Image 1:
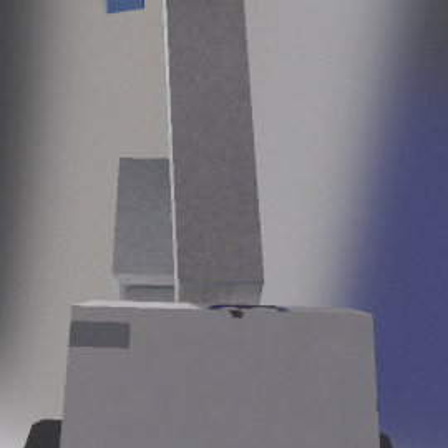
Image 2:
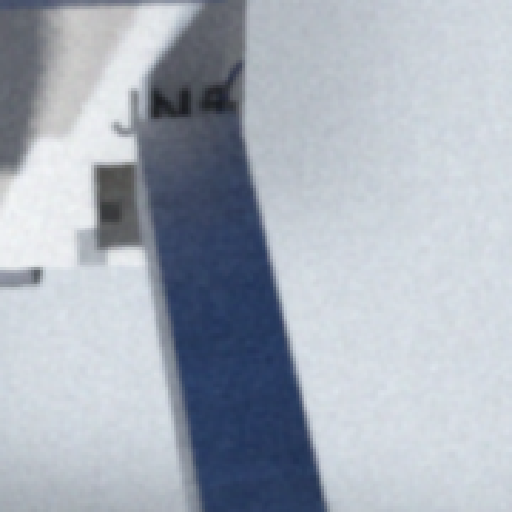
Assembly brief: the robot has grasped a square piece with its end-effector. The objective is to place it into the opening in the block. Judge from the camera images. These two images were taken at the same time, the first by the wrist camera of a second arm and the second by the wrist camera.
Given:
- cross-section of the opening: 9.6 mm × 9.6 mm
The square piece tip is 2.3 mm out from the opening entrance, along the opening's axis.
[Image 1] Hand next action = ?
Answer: Swing the square piece's back end 4° right and 6° away from the camera, pivoting on its leading end. Shift the square piece 7 mm left and 4 mm away from the camera. Then guide it straight in.
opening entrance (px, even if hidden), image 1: (153, 336)
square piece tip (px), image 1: (218, 303)
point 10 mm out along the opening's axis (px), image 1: (157, 263)
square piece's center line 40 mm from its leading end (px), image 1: (202, 14)
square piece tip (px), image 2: (185, 156)
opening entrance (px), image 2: (146, 206)
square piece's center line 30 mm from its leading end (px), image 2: (234, 408)
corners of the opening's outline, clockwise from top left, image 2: (93, 165), (196, 162), (196, 244), (98, 247)
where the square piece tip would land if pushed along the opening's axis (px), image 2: (184, 141)
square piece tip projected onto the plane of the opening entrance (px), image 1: (218, 321)
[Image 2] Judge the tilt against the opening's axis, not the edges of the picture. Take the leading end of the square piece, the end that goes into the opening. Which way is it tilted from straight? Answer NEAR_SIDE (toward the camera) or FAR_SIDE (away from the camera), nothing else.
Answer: NEAR_SIDE
